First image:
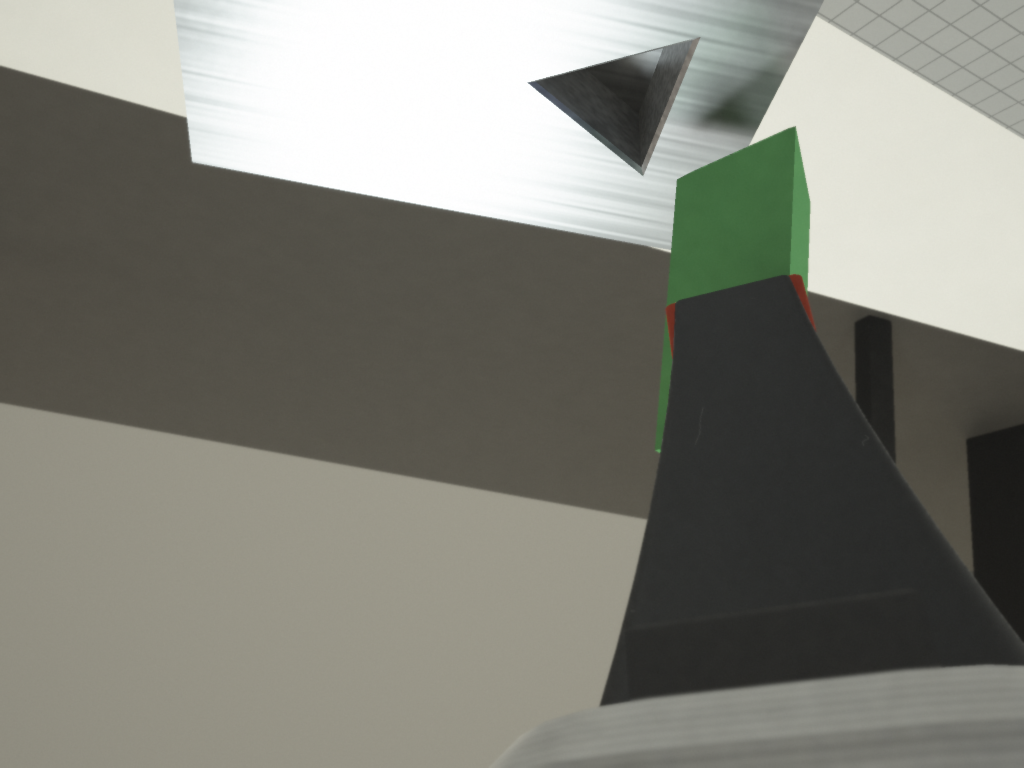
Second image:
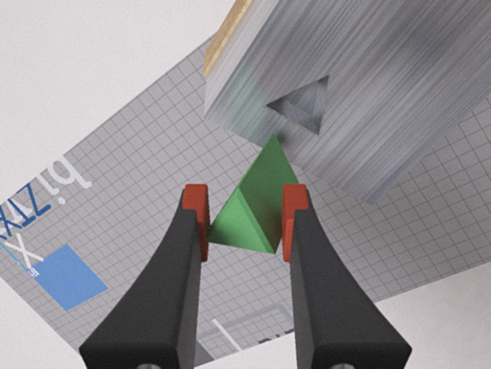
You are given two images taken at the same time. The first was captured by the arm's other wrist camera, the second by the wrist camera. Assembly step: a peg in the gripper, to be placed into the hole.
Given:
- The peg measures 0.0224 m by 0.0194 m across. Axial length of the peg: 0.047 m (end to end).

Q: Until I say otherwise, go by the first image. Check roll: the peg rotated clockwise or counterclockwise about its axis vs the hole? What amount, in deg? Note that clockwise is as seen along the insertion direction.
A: 32° counterclockwise
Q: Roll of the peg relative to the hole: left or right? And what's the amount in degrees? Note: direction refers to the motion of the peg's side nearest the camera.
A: 32° left
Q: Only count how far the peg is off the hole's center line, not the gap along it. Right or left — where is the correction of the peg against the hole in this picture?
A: Left
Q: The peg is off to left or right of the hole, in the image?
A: Right
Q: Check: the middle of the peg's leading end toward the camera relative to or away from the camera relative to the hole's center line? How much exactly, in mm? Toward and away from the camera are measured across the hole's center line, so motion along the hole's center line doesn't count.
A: 9.1 mm away
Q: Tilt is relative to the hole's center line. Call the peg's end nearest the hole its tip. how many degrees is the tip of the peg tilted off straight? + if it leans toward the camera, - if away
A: +19°
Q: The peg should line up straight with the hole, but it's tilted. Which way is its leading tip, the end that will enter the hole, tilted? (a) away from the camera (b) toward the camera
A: b
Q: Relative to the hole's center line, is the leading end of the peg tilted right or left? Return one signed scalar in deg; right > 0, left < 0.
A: 9
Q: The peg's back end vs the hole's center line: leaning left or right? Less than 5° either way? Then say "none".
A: Left
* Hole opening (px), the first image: [622, 102]
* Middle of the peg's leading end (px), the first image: [760, 164]
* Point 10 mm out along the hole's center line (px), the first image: [624, 142]
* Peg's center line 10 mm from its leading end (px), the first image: [757, 223]
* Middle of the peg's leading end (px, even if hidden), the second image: [272, 164]
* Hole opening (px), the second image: [304, 107]
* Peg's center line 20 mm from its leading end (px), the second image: [259, 188]
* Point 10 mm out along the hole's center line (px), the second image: [308, 121]
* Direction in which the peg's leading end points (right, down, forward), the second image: [0.27, -0.43, 0.86]
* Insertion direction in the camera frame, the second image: [-0.03, -0.62, 0.79]
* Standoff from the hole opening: 9.1 mm
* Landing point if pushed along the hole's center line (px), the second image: [270, 150]
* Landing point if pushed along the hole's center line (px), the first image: [753, 127]
